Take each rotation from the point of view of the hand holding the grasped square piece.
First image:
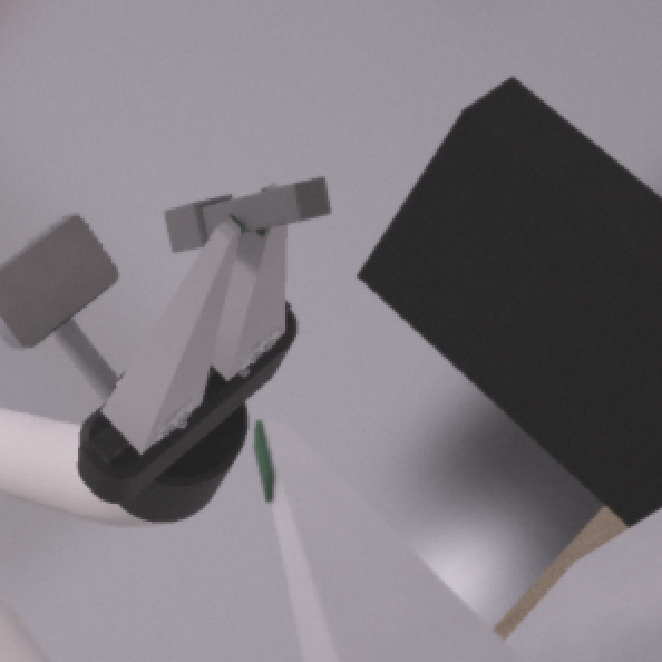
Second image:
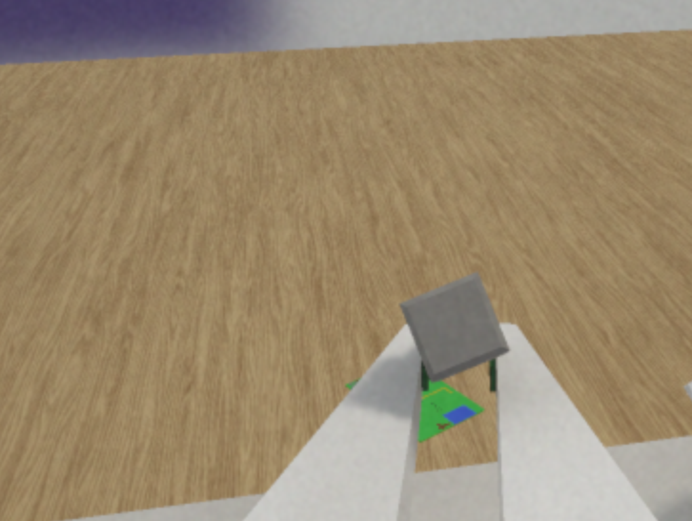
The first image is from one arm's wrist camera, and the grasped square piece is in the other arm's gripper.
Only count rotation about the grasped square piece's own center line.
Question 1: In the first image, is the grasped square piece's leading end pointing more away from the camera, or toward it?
Toward

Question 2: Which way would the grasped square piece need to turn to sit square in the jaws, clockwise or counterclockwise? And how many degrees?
Clockwise, 22°

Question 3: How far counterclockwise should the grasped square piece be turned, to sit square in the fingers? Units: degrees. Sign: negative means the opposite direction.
-22
